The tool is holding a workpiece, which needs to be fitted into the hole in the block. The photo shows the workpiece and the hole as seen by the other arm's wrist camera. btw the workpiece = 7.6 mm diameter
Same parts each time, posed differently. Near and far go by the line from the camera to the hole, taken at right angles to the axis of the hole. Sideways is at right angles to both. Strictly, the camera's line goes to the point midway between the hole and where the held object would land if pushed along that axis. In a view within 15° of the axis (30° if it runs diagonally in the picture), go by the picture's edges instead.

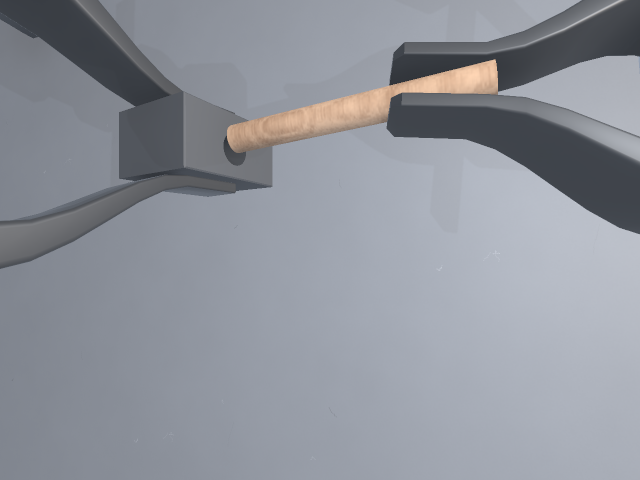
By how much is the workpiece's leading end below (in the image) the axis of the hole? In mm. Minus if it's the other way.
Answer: -2.7
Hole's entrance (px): [235, 149]
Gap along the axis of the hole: 0.6 mm

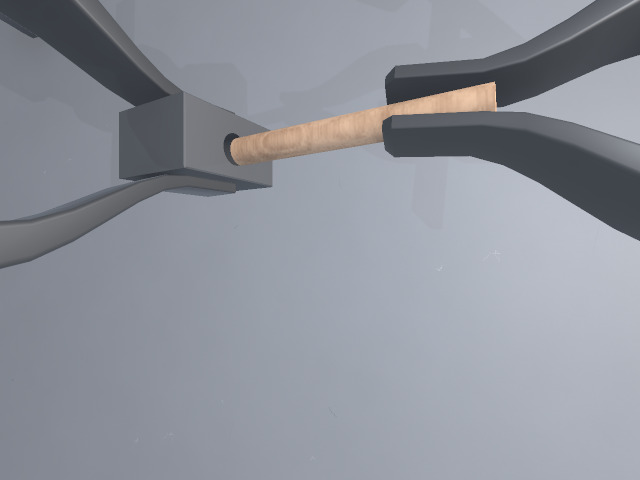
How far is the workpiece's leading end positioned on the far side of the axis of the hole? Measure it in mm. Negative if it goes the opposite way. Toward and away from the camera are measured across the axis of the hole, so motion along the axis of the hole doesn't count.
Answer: 1.5
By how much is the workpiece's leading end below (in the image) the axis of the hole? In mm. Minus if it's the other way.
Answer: 0.9
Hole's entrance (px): [235, 149]
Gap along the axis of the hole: 0.2 mm

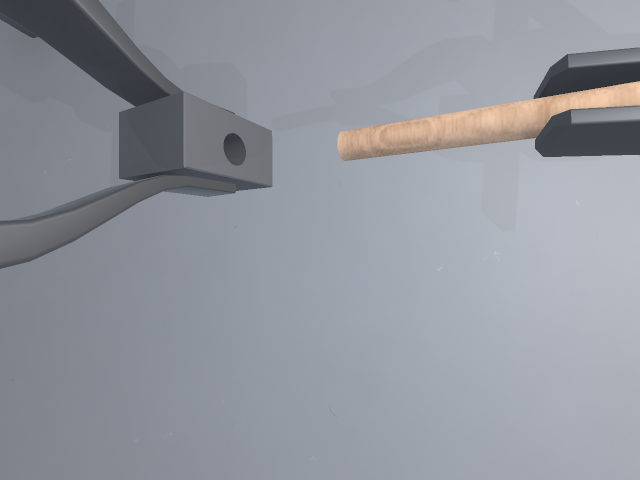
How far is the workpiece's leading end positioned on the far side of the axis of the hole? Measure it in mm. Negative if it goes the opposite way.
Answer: 8.6
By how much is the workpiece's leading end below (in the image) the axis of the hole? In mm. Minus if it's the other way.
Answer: 4.0
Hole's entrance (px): [235, 149]
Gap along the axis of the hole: 29.1 mm

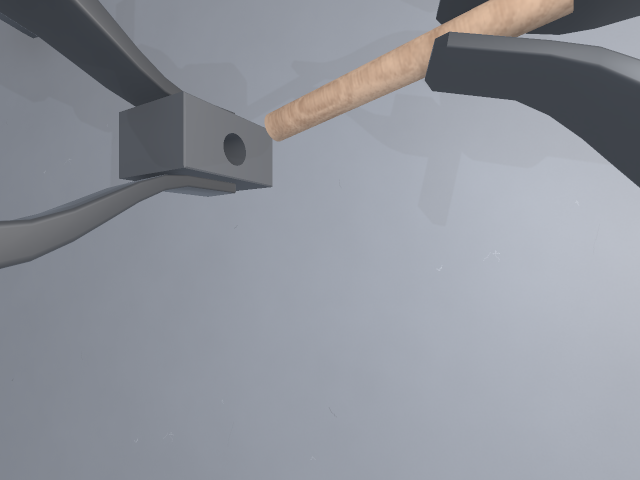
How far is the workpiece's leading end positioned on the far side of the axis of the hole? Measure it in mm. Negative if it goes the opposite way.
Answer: 3.4
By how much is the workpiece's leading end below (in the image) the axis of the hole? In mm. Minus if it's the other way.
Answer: -3.6
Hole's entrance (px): [235, 149]
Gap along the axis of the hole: 12.3 mm

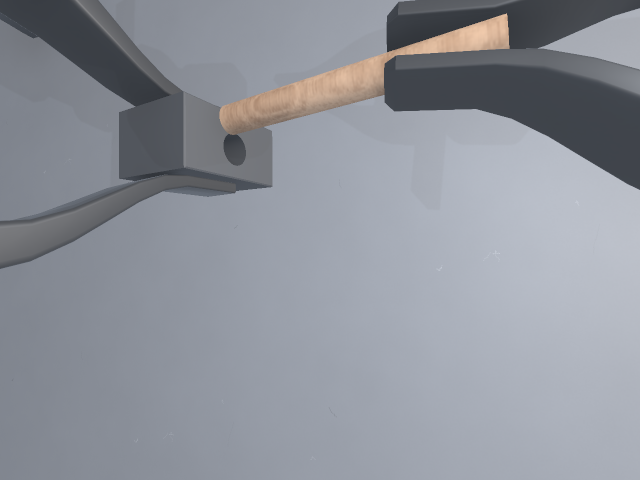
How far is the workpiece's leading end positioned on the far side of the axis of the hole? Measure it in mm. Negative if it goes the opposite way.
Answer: -1.8
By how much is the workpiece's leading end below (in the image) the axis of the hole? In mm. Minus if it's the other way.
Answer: -7.7
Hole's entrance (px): [235, 149]
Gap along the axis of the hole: 2.6 mm
